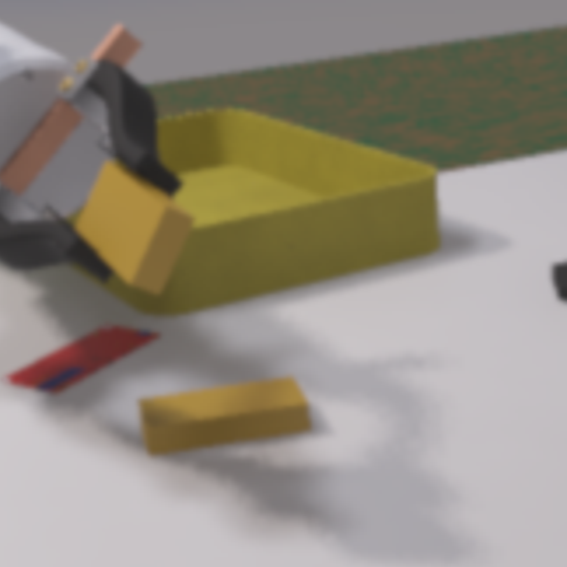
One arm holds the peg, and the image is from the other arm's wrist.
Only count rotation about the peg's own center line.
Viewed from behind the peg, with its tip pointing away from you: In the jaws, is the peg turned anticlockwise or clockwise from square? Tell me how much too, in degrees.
15.3° clockwise
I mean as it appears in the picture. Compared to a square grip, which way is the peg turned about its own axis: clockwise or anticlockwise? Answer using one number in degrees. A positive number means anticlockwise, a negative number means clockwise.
+15.3
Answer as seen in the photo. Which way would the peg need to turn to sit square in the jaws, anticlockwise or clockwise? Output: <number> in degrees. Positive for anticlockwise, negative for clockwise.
-15.3
